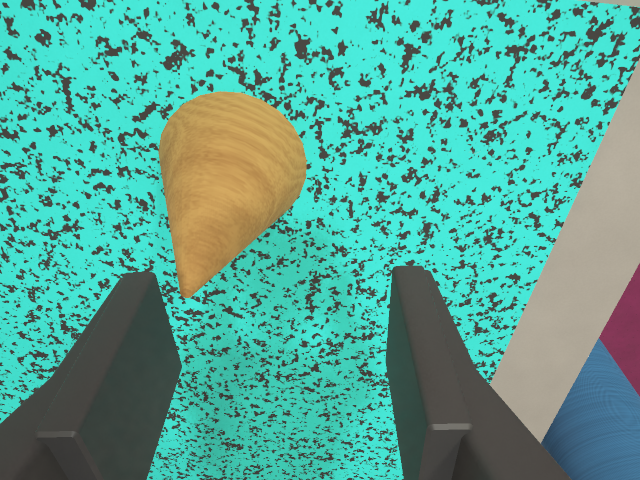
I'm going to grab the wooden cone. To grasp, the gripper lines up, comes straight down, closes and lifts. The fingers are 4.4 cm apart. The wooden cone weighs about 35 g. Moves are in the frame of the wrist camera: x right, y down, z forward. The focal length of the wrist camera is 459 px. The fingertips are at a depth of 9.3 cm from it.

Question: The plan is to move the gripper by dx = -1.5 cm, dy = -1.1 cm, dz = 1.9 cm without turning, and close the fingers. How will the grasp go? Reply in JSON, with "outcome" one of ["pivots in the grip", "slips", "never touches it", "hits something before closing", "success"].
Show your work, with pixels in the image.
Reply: Open fingertips: [134, 264] and [314, 260]
Their height above the table: 6.6 cm
Way in: clear.
The fingers overlap it by 0.6 cm from their tips.
Width at the pads: 0.7 cm
Once gripped, the pads press on it about 20° from head-on.
Weight: about 35 g
Center of mass: [224, 189], 0.0 cm horizontally from the middle of where it's gripped
The pads can hold that.
Answer: {"outcome": "success"}

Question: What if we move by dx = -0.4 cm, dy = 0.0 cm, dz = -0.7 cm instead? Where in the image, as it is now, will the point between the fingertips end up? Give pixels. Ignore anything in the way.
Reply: [255, 326]

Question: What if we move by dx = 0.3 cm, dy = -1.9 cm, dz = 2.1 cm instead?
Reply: [298, 228]

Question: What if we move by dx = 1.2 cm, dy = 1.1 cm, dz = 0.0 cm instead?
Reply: [337, 373]
